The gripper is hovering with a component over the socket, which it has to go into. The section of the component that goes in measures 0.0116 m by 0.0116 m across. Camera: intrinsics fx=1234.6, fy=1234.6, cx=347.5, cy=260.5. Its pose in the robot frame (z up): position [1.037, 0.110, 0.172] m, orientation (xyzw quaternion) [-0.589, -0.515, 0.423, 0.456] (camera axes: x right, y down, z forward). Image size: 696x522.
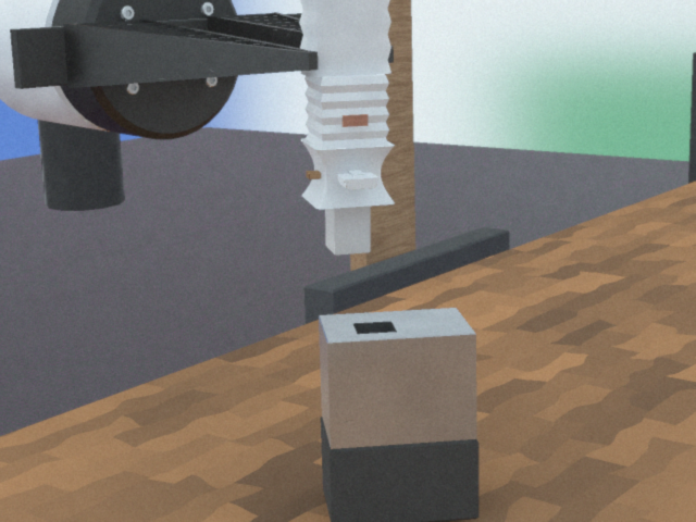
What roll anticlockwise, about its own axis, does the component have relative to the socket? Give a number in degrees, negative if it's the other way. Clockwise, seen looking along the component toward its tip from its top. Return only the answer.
8.6

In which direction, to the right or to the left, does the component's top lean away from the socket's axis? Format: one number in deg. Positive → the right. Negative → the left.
1.0

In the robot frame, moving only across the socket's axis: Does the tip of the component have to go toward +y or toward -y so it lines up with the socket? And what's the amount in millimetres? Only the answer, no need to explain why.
+y, 6.2 mm

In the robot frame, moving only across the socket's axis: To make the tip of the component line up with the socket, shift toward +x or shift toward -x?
+x

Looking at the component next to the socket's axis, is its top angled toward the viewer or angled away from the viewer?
toward

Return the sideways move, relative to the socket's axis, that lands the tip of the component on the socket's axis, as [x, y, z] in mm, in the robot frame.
[14.0, 6.2, 0.0]

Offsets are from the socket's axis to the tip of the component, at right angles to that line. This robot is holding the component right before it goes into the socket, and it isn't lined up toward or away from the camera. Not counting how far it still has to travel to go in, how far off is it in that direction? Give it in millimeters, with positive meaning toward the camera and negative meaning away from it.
-13.2 mm

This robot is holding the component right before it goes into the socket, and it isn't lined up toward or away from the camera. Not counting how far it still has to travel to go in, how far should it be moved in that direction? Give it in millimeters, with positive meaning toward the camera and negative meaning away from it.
+13.2 mm

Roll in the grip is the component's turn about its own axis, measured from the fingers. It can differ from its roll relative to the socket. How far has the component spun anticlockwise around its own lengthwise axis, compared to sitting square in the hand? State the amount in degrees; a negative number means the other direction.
-24.3

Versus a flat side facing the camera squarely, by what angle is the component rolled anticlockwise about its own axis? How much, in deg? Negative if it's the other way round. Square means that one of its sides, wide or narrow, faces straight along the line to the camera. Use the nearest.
14.8

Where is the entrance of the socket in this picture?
[374, 327]

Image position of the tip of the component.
[348, 249]

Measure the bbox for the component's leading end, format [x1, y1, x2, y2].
[327, 244, 369, 255]

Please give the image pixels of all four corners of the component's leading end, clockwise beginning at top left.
[327, 246], [360, 244], [369, 252], [335, 255]

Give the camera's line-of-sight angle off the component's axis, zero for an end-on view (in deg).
75.6 deg

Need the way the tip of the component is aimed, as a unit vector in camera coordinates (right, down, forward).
[0.01, 0.97, 0.26]

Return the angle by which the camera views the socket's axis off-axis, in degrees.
73.8 deg

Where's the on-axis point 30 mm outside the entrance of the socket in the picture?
[372, 233]

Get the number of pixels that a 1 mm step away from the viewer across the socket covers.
0.9

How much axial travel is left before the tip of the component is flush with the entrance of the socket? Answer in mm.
22.3 mm

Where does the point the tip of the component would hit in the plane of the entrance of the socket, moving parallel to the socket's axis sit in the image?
[349, 316]
